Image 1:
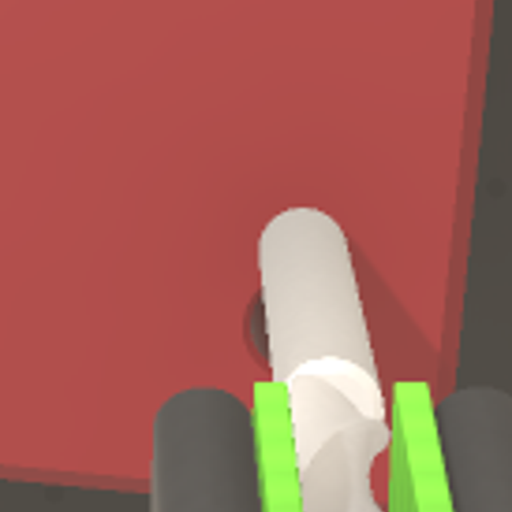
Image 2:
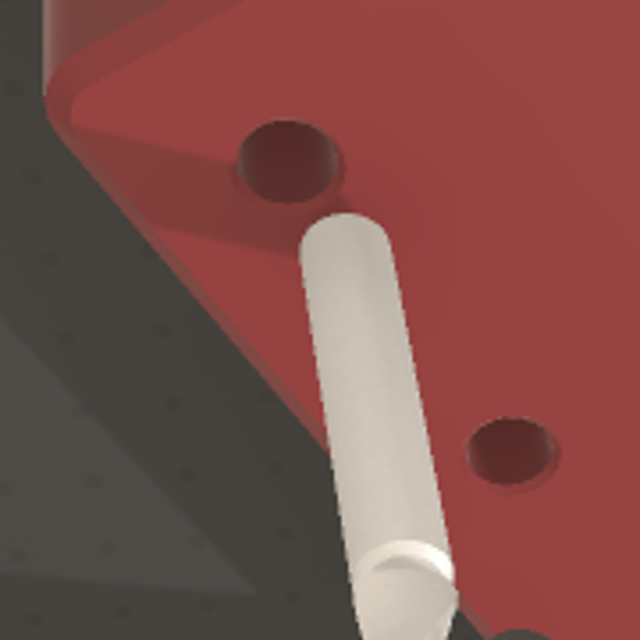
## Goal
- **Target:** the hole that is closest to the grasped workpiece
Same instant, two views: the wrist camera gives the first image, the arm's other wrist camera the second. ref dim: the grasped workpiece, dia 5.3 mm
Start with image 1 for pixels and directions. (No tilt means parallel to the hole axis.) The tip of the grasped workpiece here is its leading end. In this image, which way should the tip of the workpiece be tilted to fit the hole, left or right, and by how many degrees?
Left, 2 degrees
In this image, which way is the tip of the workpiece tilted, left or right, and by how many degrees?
Right, 2 degrees
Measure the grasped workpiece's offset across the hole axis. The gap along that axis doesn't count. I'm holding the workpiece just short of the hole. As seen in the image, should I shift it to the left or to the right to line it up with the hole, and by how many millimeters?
To the left, 1.7 mm
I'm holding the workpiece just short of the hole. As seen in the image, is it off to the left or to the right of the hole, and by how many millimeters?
To the right, 1.7 mm
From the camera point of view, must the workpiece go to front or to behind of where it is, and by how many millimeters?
To behind, 5.0 mm
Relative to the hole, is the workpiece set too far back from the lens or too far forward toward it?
Too far forward toward the lens, 5.0 mm.
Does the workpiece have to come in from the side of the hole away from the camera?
No
